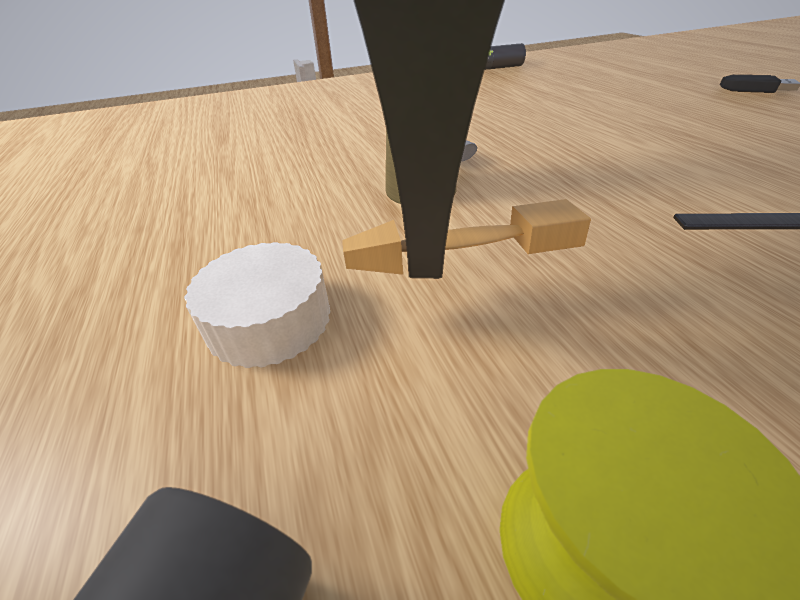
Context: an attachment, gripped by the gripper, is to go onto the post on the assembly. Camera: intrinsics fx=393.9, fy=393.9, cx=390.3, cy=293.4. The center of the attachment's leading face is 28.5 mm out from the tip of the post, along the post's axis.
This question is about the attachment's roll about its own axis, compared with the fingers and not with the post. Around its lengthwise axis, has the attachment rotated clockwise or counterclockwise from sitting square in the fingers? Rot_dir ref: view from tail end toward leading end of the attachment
Counterclockwise
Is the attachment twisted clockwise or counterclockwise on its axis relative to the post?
Counterclockwise
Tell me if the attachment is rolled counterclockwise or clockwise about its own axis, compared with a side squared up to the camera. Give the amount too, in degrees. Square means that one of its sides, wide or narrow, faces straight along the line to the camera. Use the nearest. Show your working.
Across its leading end, its midline runs from (572, 235) to (578, 207)
Square to the camera, that would run from (576, 237) to (574, 206)
So it's rolled about 29° clockwise
Answer: 29° clockwise
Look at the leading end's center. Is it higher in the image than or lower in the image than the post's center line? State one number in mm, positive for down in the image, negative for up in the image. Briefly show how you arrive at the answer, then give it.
Leading end at (575, 221), post at (678, 221)
Gap along the axis ≈ 28.5 mm
Pushed straight on, it lands at (682, 221)
Its miss has a component of 0.2 px down in the image
Scale that way ≈ 3.68 px/mm
Offset = 0.2 / 3.68 = 0.1 mm
Answer: 0.1
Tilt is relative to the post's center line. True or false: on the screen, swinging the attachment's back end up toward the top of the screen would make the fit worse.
False
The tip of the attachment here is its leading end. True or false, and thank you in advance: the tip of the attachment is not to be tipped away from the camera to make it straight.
True
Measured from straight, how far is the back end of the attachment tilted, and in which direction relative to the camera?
10°, toward the camera
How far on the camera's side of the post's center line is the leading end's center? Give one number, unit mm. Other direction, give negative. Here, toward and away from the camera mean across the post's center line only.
1.6
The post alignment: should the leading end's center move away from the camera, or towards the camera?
Away
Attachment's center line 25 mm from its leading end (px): (489, 233)
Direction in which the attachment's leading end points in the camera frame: [0.99, -0.15, 0.06]
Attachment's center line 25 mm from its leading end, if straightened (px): (485, 222)
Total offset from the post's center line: 1.6 mm
